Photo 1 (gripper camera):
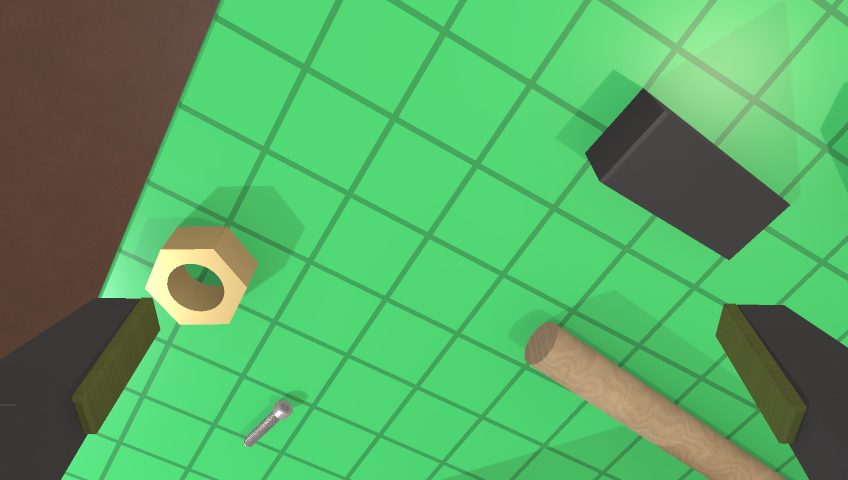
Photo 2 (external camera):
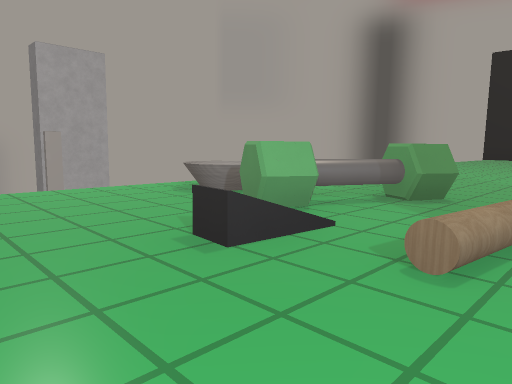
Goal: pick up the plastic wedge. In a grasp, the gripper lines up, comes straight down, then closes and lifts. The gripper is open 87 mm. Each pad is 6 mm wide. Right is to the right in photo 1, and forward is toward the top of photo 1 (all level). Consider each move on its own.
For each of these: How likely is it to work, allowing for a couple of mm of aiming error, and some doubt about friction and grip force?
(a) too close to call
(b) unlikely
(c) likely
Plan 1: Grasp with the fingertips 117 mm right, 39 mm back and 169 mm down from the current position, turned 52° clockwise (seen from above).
b
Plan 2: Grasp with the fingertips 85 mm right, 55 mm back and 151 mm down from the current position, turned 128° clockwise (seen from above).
a
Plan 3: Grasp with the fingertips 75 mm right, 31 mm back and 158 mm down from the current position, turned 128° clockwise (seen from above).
c
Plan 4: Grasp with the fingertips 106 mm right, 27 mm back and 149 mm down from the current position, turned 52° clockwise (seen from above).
b
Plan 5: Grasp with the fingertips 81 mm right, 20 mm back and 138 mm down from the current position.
b
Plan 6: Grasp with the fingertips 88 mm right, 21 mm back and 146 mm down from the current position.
b
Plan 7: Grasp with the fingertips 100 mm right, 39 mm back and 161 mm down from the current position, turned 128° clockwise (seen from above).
c
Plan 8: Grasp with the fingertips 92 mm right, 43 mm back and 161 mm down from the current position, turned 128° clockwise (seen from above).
c
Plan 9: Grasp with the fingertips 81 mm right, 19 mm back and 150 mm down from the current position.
b
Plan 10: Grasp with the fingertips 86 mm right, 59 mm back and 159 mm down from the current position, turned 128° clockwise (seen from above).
c
